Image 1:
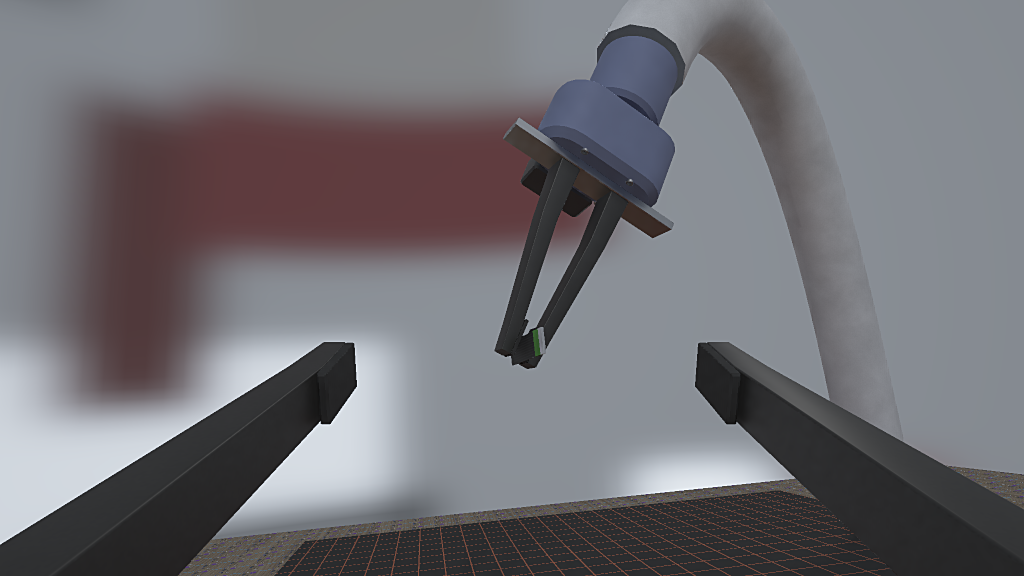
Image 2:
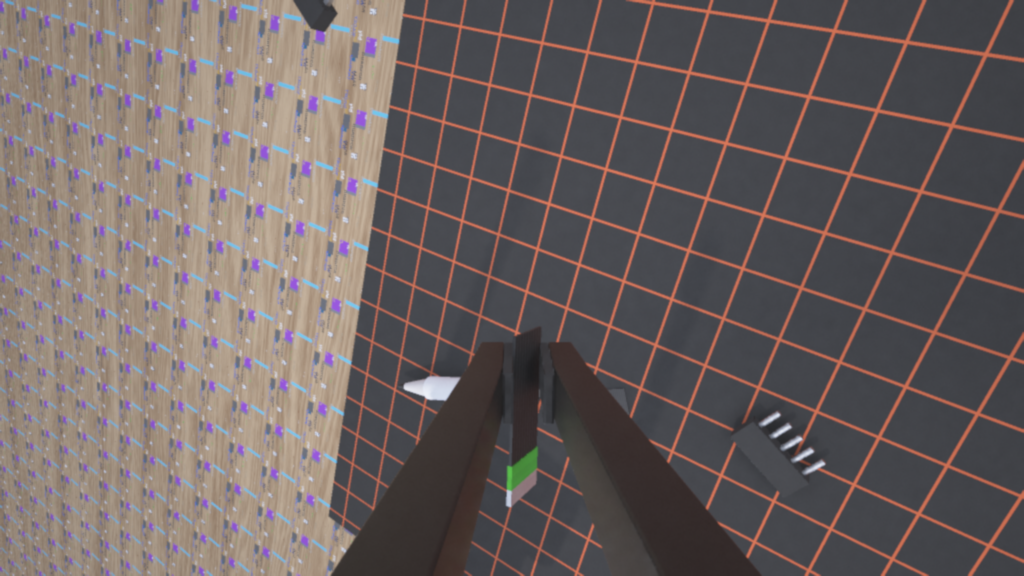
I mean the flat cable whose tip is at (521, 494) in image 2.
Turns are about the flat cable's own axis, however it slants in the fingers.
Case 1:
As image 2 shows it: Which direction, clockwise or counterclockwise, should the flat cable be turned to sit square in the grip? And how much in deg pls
Counterclockwise, 29°

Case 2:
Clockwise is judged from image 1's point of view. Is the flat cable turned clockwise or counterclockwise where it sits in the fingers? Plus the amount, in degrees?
Counterclockwise, 29°

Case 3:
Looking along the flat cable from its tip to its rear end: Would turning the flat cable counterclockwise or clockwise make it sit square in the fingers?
Clockwise

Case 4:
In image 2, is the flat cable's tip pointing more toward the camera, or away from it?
Away
